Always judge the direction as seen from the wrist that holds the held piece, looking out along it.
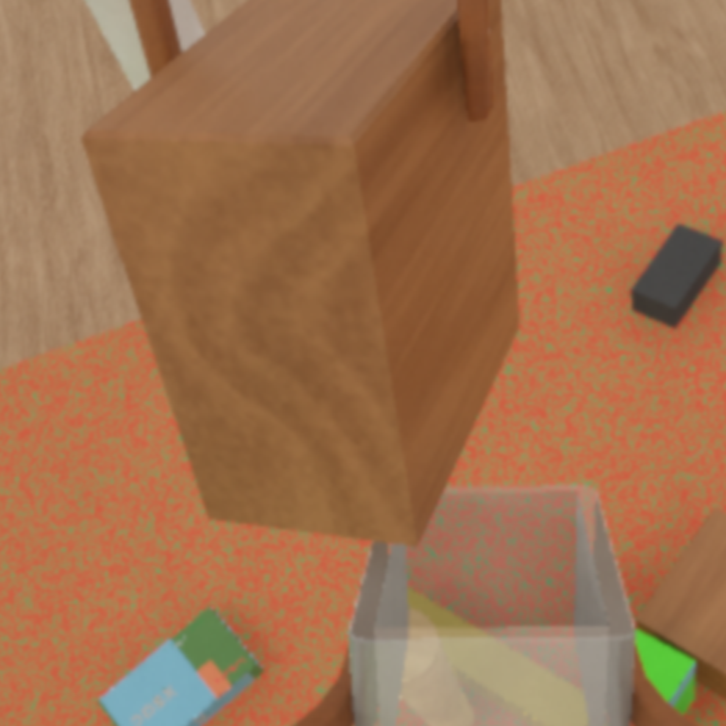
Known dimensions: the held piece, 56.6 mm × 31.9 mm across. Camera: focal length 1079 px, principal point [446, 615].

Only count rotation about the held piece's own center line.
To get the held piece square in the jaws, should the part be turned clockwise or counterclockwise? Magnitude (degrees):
Counterclockwise, 16°
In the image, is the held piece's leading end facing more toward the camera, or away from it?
Away
